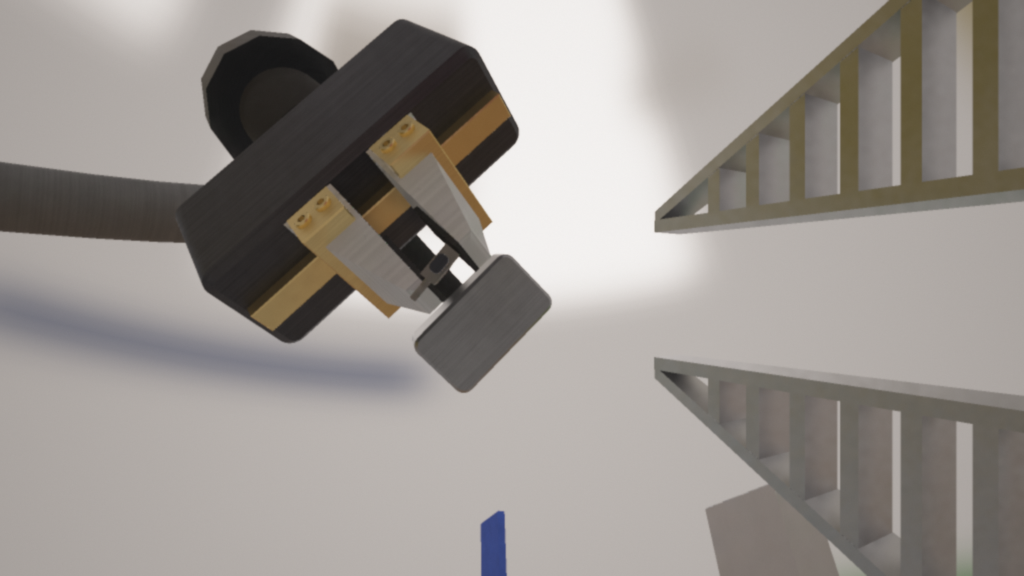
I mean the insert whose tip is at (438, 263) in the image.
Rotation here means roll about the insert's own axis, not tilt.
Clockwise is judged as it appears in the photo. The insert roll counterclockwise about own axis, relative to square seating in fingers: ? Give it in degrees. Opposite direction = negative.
7
